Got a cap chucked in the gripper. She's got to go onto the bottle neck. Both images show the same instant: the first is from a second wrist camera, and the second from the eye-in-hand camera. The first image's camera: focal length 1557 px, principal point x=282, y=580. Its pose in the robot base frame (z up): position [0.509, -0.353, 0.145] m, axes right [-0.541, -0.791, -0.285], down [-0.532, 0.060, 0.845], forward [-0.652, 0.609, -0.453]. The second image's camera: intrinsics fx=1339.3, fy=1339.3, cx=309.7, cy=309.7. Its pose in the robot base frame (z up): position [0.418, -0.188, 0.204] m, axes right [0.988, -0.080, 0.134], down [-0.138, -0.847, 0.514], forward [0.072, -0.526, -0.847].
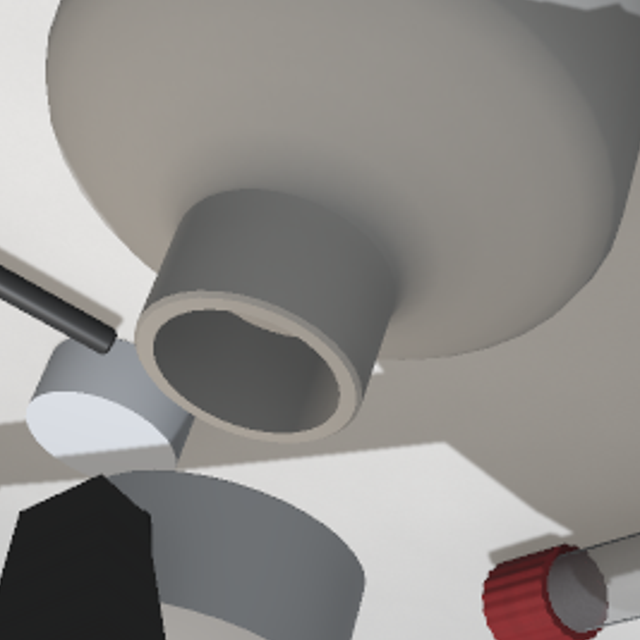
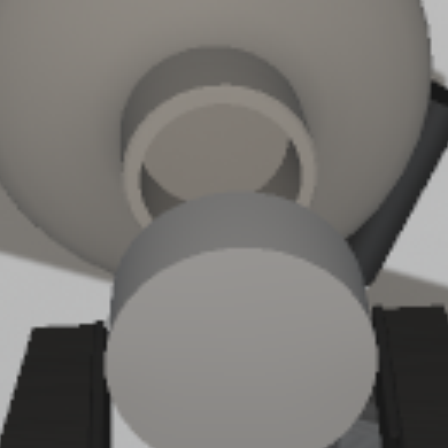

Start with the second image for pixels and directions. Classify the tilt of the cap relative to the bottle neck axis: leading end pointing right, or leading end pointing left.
Right

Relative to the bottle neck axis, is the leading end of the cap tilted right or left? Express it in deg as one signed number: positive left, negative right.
-4

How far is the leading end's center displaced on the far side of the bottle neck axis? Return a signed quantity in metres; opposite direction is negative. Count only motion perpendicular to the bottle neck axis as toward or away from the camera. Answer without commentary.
+0.0048

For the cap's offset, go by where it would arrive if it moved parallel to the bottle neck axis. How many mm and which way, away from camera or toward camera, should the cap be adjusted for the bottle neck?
4.8 mm toward the camera.
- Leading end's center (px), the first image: x=220, y=548
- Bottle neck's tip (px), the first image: x=245, y=374
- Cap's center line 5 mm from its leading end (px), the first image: x=205, y=596
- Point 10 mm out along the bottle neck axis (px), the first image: x=215, y=456
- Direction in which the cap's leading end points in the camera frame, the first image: [0.25, -0.88, 0.41]
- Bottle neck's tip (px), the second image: x=221, y=179
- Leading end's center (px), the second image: x=238, y=303
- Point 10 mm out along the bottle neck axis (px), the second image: x=228, y=218
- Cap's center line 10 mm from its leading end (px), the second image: x=241, y=354
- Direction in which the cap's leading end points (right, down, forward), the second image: [-0.07, -0.52, 0.85]
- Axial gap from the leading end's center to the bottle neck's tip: 0.0209 m
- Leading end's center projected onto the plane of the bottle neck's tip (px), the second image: x=223, y=215
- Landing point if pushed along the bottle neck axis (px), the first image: x=285, y=369

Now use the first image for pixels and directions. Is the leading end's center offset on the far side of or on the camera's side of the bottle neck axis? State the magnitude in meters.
Camera's side, 0.0033 m

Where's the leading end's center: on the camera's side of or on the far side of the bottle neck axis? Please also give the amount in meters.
Camera's side, 0.0033 m
